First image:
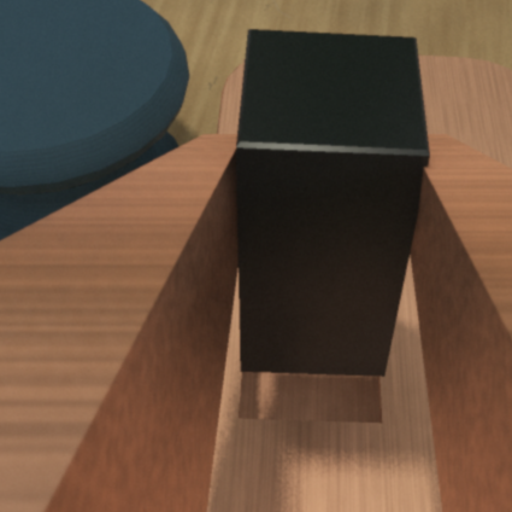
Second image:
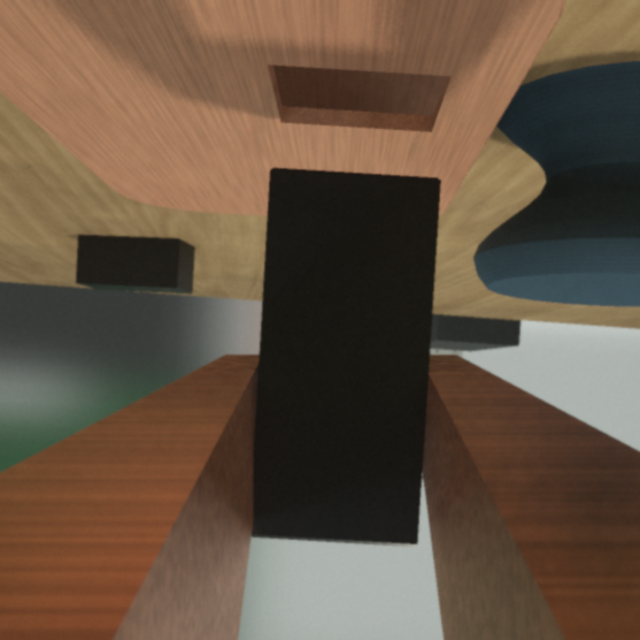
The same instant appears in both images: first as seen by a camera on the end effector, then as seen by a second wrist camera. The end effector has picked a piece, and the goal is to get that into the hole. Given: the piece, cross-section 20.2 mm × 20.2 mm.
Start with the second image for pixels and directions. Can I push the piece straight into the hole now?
Yes. It's lined up and straight, so slide it straight in.
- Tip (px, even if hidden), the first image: (313, 316)
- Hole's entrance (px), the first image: (311, 358)
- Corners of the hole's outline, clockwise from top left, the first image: (247, 300), (376, 305), (382, 423), (238, 418)
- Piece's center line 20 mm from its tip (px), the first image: (321, 226)
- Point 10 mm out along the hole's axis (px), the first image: (314, 322)
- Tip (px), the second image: (354, 191)
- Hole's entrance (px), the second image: (357, 101)
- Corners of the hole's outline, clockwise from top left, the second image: (267, 64), (451, 76), (431, 132), (280, 122)
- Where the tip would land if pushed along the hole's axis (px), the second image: (360, 101)
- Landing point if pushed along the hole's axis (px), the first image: (309, 358)
